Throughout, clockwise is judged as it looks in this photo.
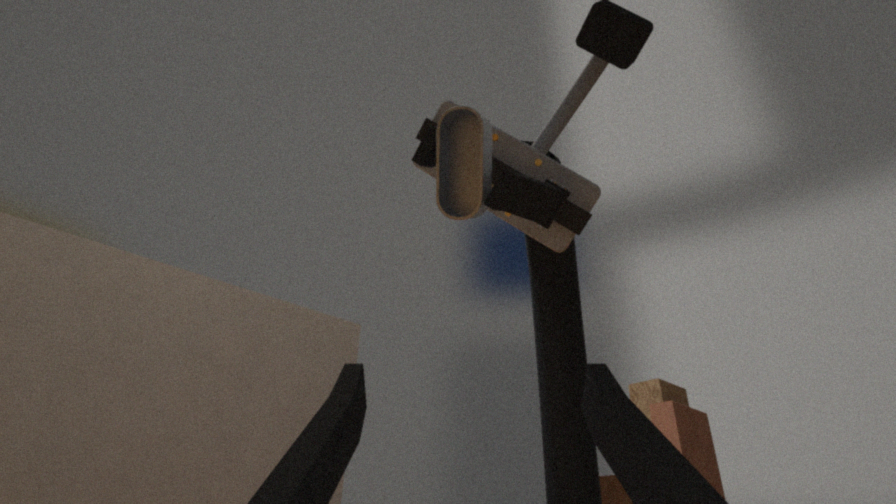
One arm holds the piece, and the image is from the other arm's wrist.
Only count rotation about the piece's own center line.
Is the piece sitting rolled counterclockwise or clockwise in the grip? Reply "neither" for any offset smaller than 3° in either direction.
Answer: counterclockwise
